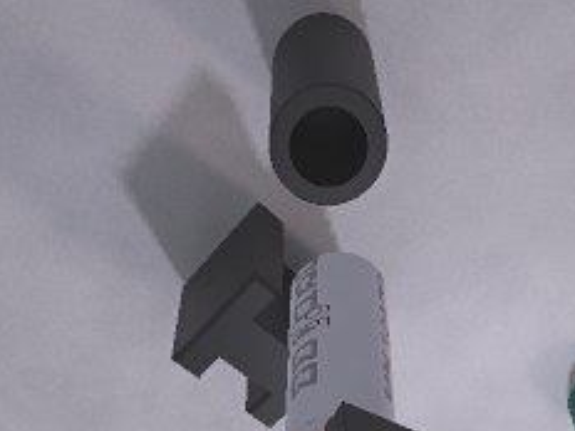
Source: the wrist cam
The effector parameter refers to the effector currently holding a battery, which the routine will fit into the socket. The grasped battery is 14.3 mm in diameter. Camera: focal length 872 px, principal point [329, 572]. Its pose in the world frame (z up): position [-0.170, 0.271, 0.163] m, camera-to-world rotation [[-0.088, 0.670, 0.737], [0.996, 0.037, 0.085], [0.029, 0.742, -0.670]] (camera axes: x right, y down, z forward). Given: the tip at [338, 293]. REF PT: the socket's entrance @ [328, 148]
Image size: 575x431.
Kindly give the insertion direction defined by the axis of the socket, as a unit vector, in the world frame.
[0.00, 0.00, -1.00]
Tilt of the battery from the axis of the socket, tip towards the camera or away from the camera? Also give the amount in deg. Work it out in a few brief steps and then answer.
If it were straight, the battery would be seen about 30° from end-on
It's seen about 34° from end-on
Its tail end leans 34 - 30 = 4° away from the camera, so its tip points towards the camera
Answer: 4° towards
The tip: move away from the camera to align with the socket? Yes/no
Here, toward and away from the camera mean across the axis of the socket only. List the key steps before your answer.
Tip at [338, 293], socket at [328, 148]
Gap along the axis ≈ 50.6 mm
Pushed straight in, it lands at [328, 152]
Its miss has a component of 4.5 px away from the camera
Scale that way ≈ 5.44 px/mm
Offset = 4.5 / 5.44 = 0.8 mm
Answer: No
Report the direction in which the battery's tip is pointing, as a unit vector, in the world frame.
[-0.06, 0.02, -1.00]
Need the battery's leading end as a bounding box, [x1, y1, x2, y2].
[291, 250, 385, 332]
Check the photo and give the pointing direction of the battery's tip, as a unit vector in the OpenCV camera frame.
[0.00, -0.78, 0.62]
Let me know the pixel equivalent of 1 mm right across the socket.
5.3
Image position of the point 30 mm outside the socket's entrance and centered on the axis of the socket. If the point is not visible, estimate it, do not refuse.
[333, 223]
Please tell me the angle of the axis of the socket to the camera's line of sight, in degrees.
22
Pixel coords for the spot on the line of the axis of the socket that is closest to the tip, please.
[338, 288]
